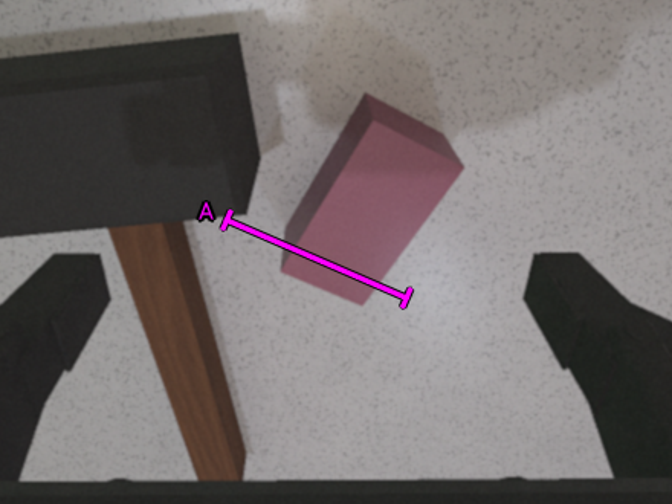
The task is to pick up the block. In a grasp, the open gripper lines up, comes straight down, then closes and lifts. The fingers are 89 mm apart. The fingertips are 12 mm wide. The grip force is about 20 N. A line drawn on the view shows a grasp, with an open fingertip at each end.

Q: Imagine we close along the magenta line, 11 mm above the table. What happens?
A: It's held firmly, and lifts cleanly.
